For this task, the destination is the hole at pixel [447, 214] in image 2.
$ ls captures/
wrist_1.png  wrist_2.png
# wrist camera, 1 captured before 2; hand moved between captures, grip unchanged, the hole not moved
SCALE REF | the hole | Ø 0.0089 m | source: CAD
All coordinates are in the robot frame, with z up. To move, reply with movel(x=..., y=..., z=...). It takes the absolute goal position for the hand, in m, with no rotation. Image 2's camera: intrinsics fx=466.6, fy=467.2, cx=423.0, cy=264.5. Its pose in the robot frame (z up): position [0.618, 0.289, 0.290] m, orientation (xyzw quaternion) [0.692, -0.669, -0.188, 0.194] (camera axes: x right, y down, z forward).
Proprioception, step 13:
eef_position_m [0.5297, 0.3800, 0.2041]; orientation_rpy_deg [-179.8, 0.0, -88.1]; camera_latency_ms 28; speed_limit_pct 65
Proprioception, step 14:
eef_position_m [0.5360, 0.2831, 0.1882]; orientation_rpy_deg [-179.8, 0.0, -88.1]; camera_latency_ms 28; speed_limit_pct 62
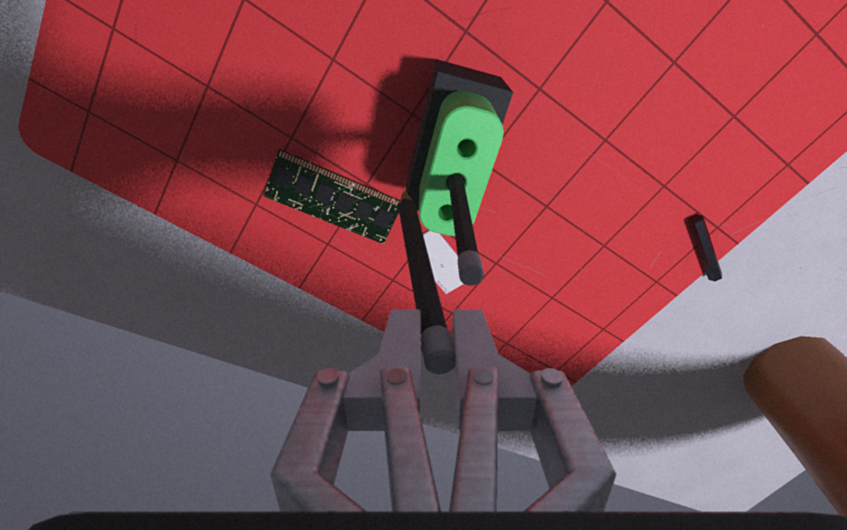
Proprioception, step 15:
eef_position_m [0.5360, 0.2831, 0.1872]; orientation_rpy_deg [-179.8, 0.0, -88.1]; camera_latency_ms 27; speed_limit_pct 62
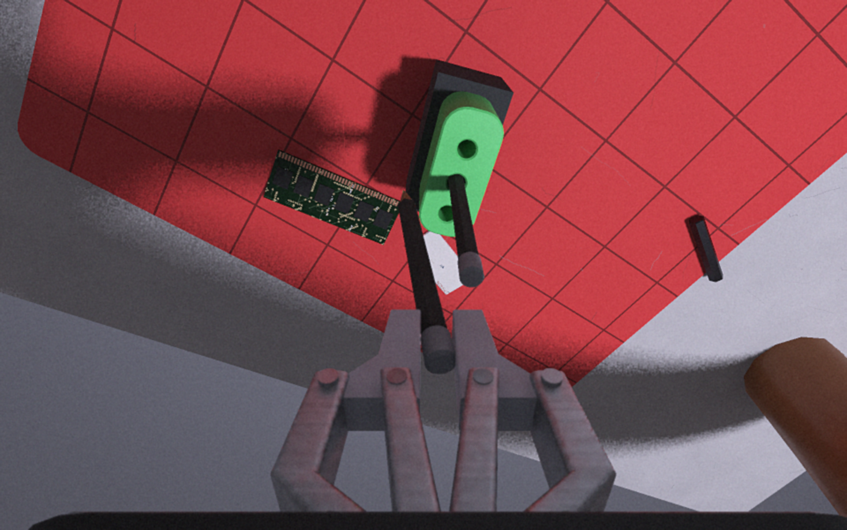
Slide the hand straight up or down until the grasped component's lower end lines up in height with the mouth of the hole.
movel(x=0.5360, y=0.2831, z=0.1764)

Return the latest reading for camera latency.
27 ms

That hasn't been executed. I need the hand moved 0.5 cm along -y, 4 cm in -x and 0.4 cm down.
movel(x=0.4960, y=0.2781, z=0.1832)
